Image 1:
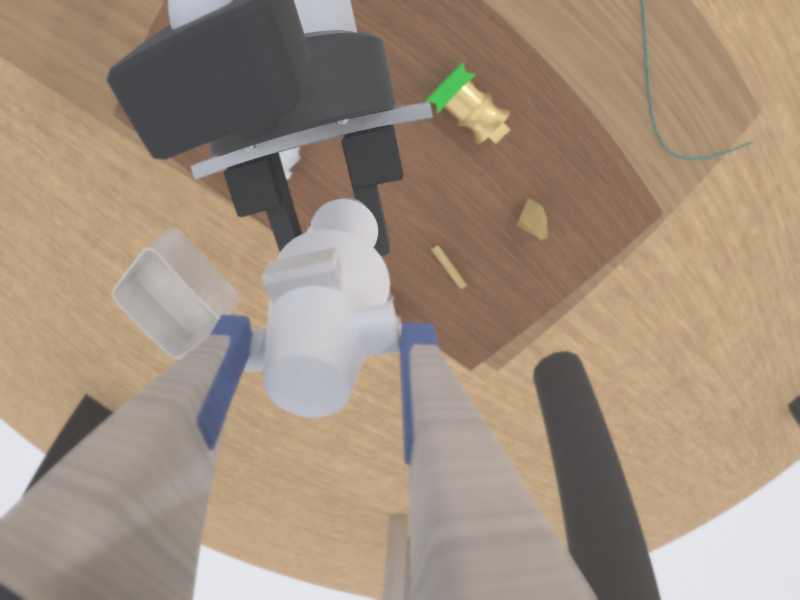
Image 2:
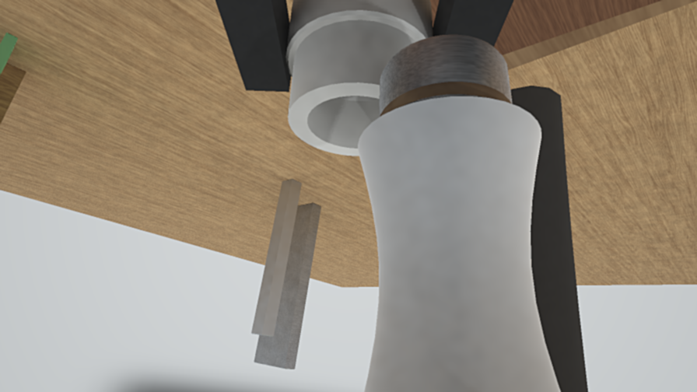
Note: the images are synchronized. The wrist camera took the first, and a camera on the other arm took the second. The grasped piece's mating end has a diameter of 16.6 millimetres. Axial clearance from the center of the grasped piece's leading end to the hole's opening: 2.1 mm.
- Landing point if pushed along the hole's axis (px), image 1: (347, 217)
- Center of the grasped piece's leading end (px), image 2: (441, 78)
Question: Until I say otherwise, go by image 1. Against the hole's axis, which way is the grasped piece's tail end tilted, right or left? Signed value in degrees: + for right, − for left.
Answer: 0
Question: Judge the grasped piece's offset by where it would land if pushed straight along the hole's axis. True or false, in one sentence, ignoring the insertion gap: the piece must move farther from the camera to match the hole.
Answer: True, it must move farther from the camera.
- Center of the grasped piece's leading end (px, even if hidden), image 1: (347, 219)
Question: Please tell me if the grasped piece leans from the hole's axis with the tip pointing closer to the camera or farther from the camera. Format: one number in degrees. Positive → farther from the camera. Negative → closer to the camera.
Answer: 1
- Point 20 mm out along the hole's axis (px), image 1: (322, 292)
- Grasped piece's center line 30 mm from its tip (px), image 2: (454, 307)
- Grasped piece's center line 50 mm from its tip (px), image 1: (327, 296)
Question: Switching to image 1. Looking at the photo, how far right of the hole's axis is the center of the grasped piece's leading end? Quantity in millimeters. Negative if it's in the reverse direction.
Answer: 1.9
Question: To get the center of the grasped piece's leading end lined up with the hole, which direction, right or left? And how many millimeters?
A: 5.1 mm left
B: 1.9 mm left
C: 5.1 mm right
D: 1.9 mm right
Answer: B
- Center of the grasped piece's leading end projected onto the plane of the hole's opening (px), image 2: (440, 65)
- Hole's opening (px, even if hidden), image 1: (330, 263)
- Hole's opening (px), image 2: (357, 125)
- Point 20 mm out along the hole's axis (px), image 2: (353, 236)
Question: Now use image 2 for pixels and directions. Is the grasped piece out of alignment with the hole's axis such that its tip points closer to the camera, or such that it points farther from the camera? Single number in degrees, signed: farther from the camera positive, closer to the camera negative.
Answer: 1
